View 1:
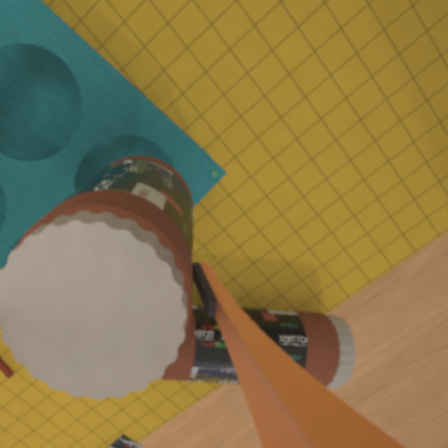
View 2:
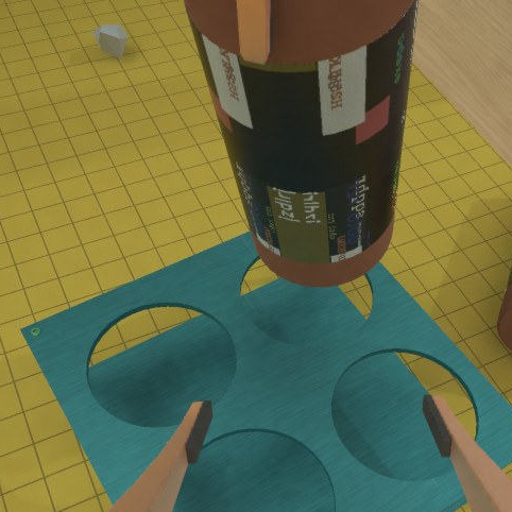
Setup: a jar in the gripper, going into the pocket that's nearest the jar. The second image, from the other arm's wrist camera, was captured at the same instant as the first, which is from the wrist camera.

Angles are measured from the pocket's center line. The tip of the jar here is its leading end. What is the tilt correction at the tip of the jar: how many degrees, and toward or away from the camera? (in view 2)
9.7° toward the camera

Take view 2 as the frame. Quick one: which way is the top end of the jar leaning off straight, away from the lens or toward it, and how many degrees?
Toward the lens, 9.7°

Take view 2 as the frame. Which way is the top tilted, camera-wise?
Toward the camera.

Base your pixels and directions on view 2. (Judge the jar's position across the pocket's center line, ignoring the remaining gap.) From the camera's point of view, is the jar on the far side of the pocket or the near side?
The far side

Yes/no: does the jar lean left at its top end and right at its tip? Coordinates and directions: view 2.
yes

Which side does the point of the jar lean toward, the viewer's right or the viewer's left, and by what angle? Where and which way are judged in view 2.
The viewer's right, 7.4°

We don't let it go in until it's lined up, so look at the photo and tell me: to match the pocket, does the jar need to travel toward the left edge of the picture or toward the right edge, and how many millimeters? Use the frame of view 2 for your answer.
Toward the left edge, 4 mm

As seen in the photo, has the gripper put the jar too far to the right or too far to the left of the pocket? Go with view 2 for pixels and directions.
It has put it too far to the right.

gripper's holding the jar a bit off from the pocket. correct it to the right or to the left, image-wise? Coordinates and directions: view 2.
to the left
